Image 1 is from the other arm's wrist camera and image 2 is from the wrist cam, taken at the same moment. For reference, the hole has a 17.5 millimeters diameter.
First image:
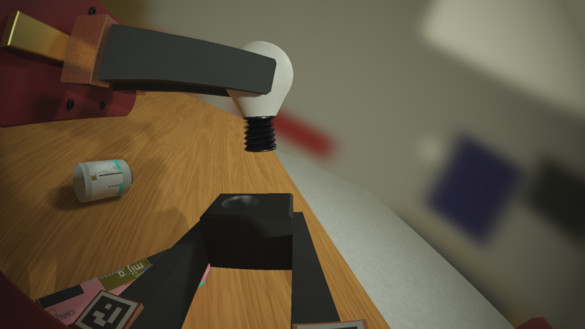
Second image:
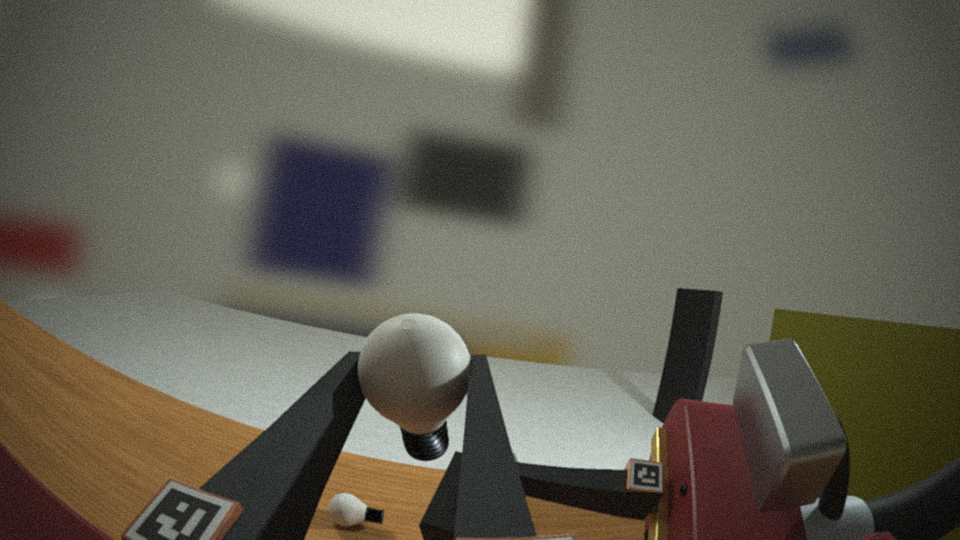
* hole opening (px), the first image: (240, 202)
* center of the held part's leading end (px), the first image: (260, 149)
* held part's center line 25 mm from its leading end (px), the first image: (258, 100)
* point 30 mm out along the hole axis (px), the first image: (235, 137)
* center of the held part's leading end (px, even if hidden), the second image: (426, 444)
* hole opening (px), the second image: (465, 502)
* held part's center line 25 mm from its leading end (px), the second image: (419, 398)
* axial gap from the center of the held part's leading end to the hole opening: 21.6 mm
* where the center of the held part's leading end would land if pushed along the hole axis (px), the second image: (432, 474)
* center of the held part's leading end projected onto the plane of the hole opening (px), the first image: (262, 189)

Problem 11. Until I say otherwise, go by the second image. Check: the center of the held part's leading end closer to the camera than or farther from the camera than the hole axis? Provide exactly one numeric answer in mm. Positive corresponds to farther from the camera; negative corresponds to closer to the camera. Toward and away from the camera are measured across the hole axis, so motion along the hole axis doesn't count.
15.3

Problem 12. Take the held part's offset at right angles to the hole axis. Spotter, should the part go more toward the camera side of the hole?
Yes

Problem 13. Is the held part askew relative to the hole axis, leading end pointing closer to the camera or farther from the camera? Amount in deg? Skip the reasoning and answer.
0.2° closer

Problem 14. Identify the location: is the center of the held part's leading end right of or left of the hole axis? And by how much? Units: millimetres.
11.3 mm left

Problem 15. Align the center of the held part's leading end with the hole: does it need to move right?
yes

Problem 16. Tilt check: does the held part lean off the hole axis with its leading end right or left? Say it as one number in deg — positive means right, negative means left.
0.0

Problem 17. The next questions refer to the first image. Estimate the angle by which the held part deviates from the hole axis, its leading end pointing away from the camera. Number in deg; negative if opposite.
-0.1
